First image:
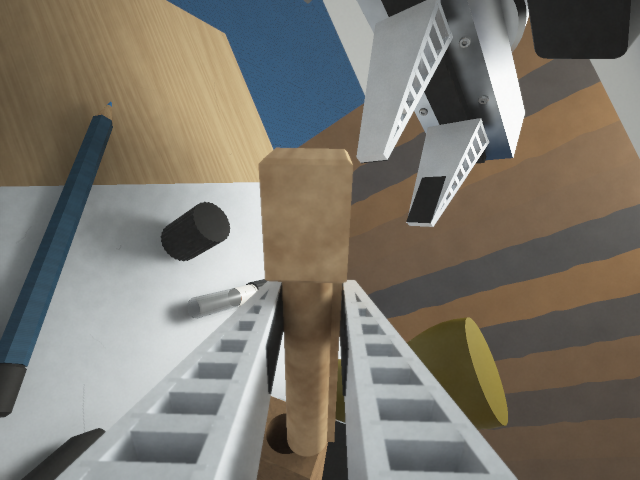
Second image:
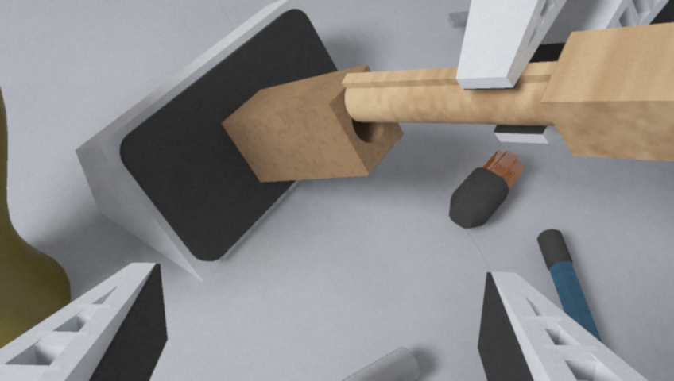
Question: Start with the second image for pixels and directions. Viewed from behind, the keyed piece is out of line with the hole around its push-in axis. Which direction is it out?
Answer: Counterclockwise
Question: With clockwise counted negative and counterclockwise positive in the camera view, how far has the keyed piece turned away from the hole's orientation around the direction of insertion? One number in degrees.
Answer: +18°
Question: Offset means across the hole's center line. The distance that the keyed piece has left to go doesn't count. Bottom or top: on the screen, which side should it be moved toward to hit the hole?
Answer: bottom
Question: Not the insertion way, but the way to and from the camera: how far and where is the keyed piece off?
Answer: 4 mm too close to the camera
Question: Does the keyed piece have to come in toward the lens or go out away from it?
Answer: out
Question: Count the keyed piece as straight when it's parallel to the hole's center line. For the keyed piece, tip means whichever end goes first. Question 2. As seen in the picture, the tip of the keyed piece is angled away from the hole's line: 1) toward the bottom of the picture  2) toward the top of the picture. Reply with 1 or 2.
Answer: 2
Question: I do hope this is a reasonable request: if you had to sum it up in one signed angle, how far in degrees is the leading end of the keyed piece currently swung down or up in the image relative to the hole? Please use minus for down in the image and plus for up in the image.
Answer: +7°
